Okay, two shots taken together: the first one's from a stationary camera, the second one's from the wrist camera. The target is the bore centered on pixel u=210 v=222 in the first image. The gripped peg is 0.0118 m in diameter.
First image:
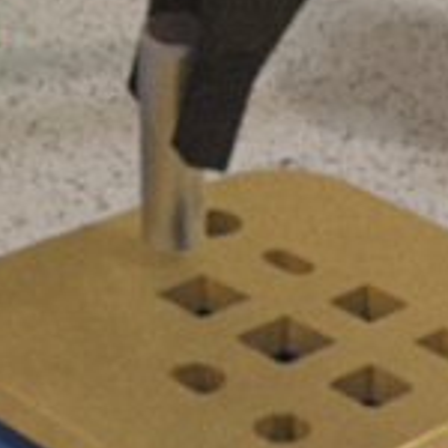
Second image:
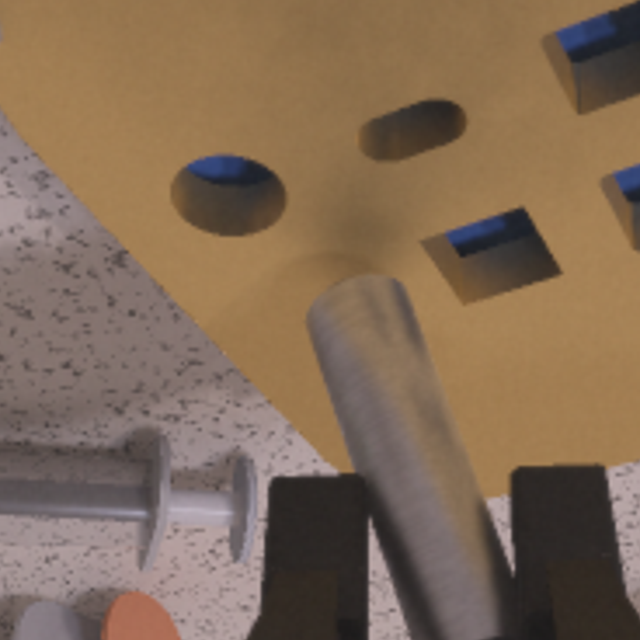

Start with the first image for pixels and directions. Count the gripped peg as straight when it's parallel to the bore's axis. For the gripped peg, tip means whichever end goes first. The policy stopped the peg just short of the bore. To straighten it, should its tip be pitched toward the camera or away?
Its tip should be pitched toward the camera.
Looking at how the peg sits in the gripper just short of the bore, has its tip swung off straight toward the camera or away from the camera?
Its tip has swung 16° away from the camera.
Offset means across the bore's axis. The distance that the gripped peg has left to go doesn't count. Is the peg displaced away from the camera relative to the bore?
No
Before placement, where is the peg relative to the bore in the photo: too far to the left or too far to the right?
It's too far to the left.
